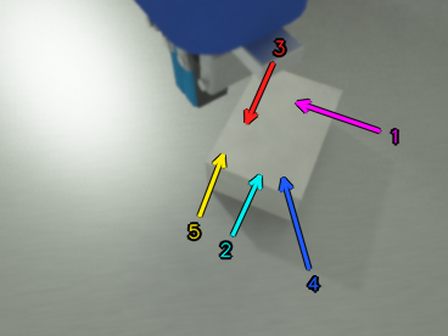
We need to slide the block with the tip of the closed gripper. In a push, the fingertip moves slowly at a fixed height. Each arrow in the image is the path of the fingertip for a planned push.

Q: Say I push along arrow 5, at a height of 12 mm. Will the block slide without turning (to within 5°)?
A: No
